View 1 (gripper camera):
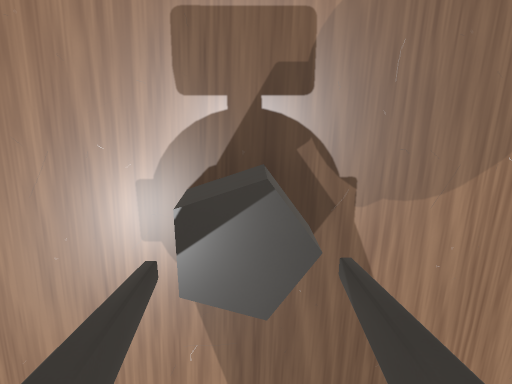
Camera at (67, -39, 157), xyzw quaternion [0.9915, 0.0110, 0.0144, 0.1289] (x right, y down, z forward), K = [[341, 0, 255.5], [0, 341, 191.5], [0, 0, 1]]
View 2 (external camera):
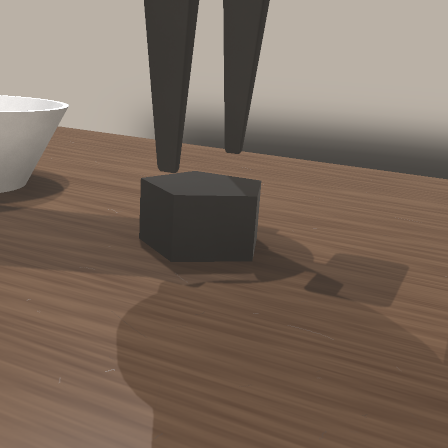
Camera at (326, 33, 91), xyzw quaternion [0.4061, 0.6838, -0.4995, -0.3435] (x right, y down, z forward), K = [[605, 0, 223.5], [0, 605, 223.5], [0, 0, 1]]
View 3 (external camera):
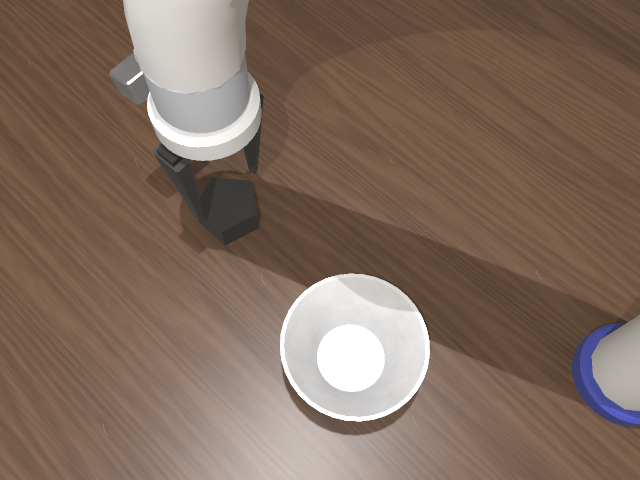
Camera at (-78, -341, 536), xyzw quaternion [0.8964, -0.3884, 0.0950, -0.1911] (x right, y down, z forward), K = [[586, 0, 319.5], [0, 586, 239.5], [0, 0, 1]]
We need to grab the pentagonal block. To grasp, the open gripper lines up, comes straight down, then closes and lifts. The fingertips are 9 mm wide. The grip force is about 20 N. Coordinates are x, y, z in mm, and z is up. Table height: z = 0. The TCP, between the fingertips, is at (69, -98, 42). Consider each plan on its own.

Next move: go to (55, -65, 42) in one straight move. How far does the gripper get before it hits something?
All the way

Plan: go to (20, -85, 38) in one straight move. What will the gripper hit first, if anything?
Nothing

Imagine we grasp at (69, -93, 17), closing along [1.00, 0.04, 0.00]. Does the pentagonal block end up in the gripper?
Yes

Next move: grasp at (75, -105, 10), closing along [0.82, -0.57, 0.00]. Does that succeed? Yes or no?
No

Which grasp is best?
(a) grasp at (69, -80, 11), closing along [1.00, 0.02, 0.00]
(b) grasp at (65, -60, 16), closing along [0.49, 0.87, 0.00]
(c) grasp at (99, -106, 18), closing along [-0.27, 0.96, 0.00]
(a)

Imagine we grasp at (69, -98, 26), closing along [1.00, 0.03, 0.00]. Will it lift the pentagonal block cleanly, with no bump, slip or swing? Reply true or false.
true

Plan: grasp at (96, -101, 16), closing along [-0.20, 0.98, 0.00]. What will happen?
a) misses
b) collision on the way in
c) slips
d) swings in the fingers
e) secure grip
c

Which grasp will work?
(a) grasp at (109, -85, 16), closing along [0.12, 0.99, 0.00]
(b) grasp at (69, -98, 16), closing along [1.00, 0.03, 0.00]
(b)

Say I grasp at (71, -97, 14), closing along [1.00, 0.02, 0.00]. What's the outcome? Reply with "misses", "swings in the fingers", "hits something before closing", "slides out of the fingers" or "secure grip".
secure grip

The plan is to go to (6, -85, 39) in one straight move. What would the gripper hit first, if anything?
Nothing

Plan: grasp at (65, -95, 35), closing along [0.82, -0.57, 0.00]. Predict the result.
The fingers miss it, and close on air.

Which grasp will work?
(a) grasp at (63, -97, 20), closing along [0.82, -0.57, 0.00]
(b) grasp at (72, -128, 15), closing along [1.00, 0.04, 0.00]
(a)
